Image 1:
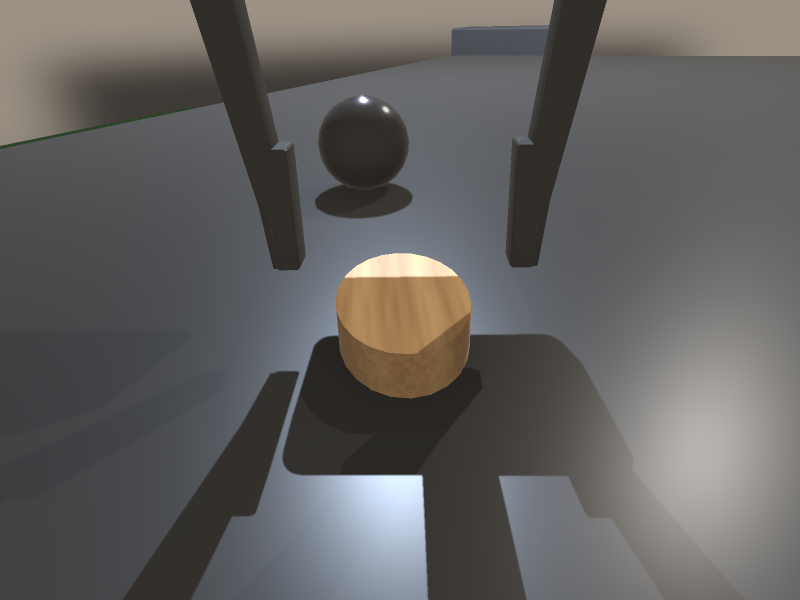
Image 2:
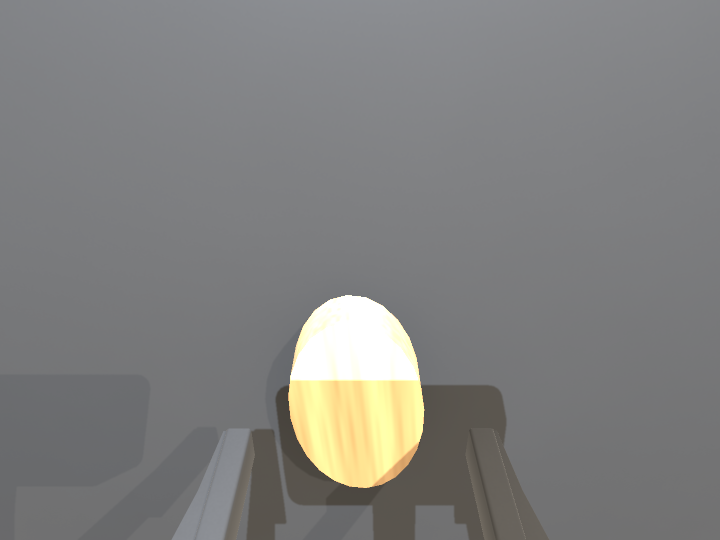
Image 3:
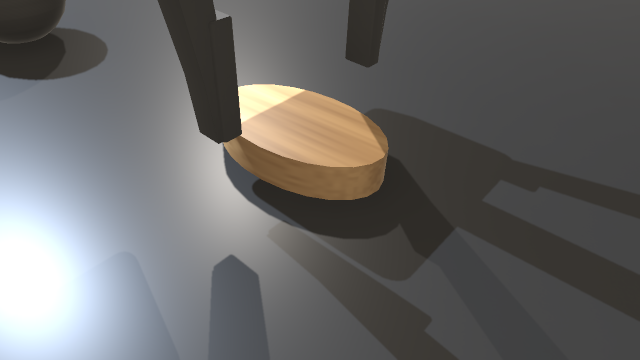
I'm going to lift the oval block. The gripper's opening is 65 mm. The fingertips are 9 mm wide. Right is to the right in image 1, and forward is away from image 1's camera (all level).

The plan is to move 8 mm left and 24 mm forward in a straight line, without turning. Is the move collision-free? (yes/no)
yes
